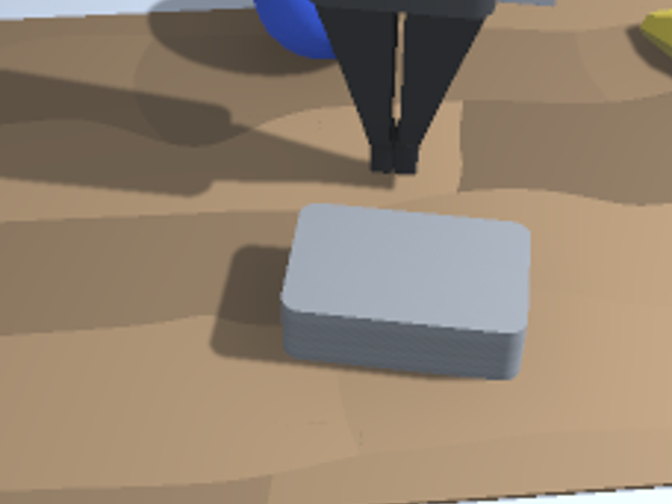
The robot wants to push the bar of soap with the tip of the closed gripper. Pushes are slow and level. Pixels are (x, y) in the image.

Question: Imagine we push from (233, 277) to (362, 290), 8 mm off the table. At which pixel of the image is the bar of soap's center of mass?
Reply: (407, 289)

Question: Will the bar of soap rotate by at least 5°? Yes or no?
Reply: No
